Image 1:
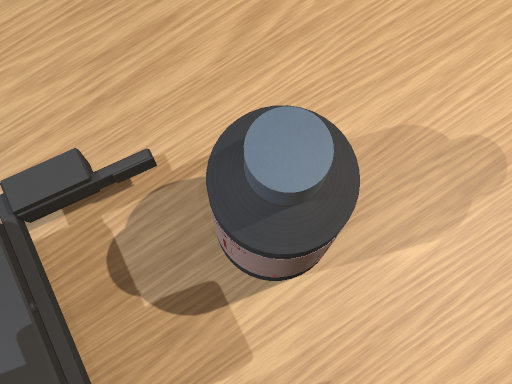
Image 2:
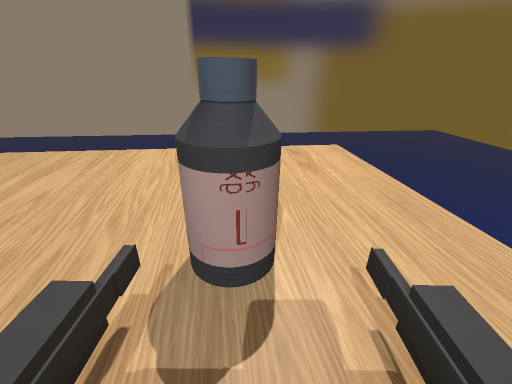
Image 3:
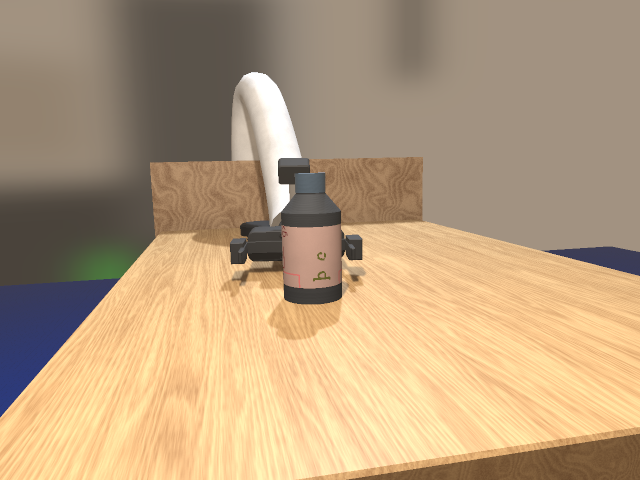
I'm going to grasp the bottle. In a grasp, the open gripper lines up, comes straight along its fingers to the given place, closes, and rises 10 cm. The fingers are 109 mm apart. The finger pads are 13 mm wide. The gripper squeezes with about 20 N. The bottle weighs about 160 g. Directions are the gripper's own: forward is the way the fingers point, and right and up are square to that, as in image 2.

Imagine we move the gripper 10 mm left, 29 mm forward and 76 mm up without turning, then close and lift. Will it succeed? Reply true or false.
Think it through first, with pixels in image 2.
Open fingertips: [110, 77] and [354, 81]
Their height above the table: 108 mm
Way in: clear.
The fingers overlap it by 5 mm from their tips.
They only catch its edge, so the first finger pushes it aside.
Answer: false
